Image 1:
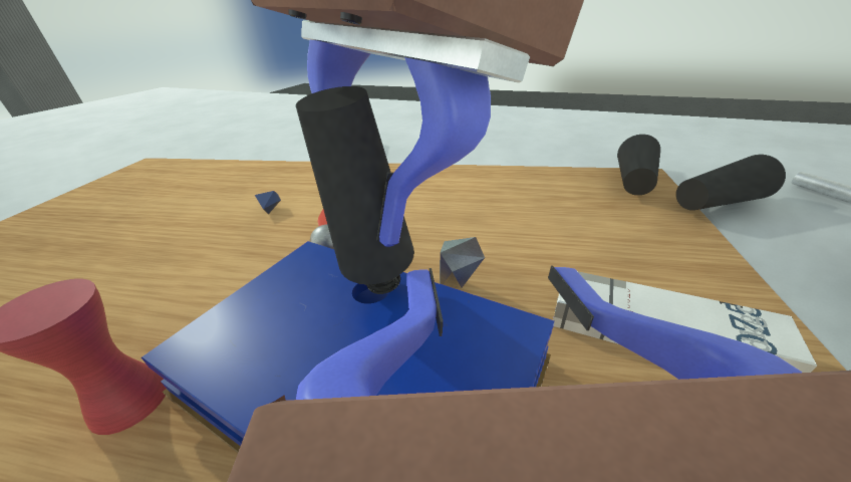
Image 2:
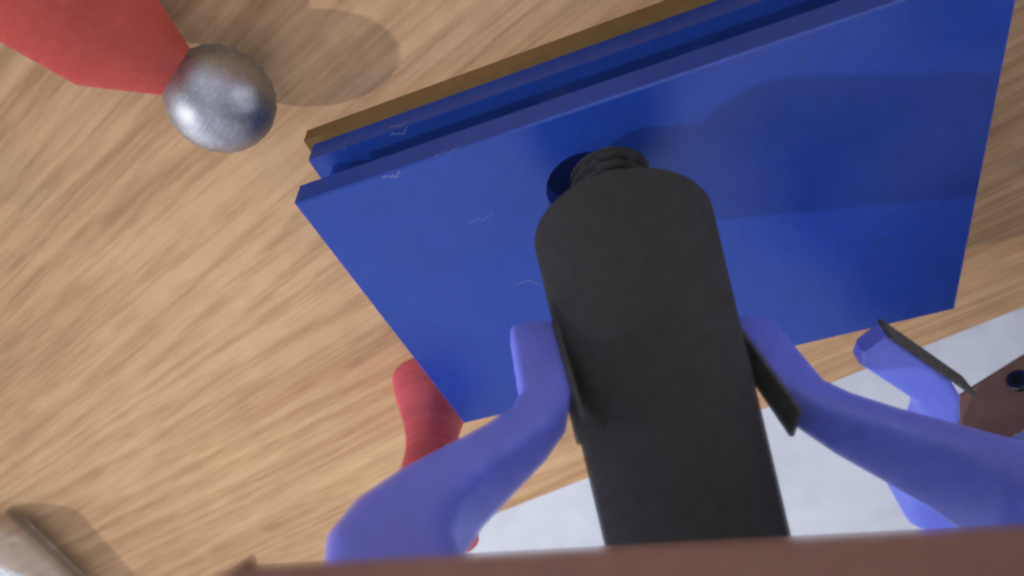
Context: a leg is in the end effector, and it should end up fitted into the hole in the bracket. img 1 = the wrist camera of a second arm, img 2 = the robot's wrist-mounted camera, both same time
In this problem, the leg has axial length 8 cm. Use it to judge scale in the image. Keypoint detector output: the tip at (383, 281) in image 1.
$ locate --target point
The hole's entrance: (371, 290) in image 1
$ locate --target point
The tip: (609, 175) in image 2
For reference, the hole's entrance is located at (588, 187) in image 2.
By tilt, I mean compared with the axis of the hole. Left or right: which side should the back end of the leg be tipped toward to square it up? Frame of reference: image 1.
Right
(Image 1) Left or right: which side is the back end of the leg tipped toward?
Left
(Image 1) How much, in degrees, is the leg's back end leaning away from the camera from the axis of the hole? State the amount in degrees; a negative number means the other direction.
-5.0
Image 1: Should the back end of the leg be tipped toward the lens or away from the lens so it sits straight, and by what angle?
Away from the lens, 5.0°
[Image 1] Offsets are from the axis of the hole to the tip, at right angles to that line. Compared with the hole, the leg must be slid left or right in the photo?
Left
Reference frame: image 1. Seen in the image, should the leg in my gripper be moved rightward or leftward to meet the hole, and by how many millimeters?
Leftward, 6.3 mm
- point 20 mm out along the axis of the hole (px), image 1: (364, 254)
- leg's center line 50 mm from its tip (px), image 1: (356, 185)
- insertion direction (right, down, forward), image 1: [0.06, 0.81, 0.58]
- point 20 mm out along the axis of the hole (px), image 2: (601, 253)
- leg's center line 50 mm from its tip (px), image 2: (663, 406)
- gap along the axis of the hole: 3.6 mm
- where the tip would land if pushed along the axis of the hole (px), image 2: (606, 164)
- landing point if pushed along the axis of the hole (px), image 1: (384, 288)
